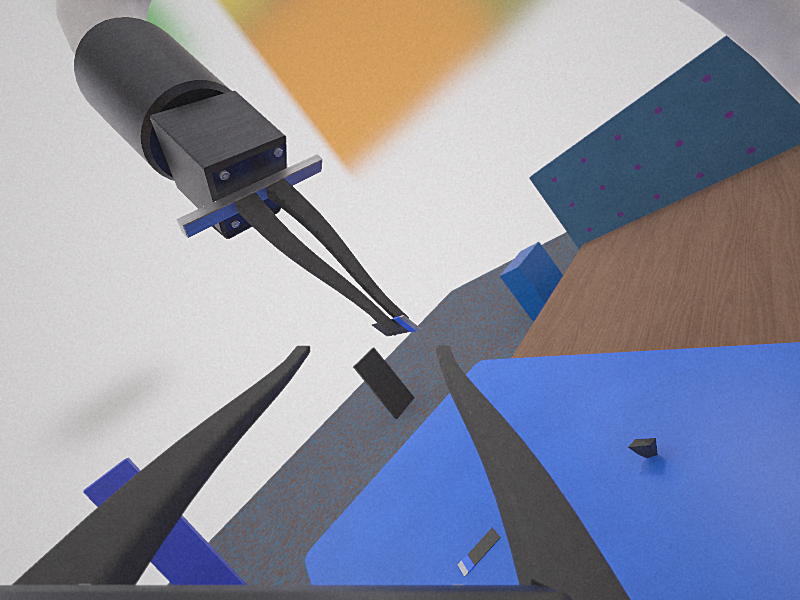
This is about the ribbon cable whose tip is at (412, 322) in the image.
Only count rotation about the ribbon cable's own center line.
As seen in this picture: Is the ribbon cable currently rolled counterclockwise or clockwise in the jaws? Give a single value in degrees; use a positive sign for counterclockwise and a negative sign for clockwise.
18

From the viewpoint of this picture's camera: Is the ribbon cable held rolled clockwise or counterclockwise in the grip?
counterclockwise

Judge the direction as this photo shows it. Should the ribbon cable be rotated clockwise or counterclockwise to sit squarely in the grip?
clockwise
